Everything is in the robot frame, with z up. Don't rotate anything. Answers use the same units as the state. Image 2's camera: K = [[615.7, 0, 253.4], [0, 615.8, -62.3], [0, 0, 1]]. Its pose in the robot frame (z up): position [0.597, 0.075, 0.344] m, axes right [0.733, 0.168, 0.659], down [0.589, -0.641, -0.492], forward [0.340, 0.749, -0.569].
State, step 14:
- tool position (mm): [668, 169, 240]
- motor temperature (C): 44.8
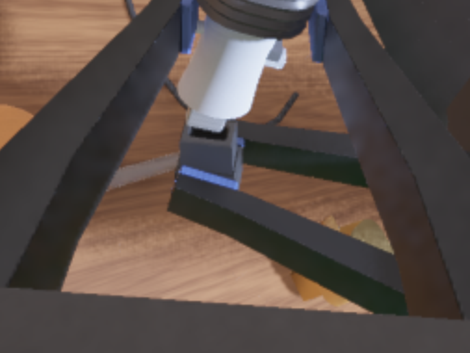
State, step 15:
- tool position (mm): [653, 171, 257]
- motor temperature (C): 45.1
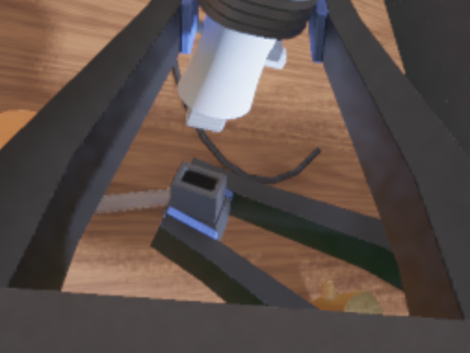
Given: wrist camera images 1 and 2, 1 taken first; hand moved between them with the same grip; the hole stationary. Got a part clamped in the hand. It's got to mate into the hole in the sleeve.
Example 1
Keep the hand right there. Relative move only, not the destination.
[0, 0, 0]

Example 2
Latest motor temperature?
45.1 C

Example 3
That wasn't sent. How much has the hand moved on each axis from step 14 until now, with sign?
[-15, 2, 17]

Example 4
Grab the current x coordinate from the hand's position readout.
653
